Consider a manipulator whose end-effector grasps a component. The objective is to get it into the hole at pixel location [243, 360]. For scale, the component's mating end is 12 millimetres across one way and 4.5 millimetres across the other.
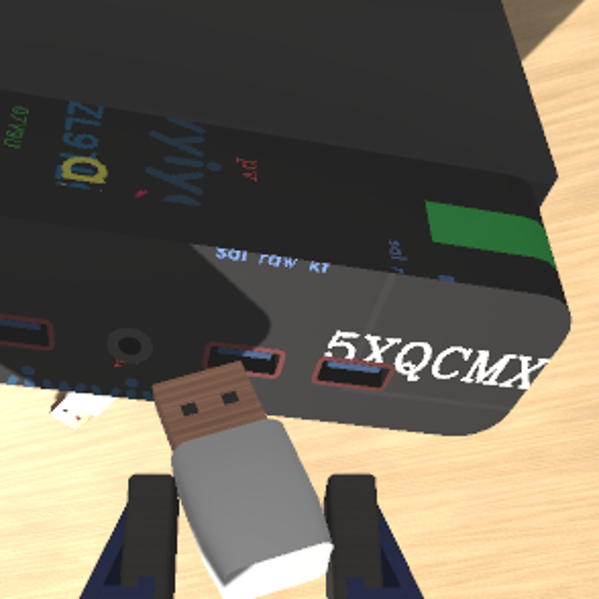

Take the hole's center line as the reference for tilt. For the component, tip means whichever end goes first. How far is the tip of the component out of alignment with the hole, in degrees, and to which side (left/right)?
19 degrees, left

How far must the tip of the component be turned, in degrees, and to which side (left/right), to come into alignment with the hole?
19 degrees, right

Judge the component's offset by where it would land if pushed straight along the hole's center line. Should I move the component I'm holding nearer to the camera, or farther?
I should move it farther.

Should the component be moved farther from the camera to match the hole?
Yes

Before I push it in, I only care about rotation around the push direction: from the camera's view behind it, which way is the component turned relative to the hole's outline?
Counterclockwise

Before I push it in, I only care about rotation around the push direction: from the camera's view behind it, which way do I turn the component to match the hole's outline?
Clockwise

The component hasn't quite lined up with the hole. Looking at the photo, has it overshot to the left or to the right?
It has overshot to the left.

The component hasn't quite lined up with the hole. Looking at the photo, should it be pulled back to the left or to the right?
It should be pulled back to the right.
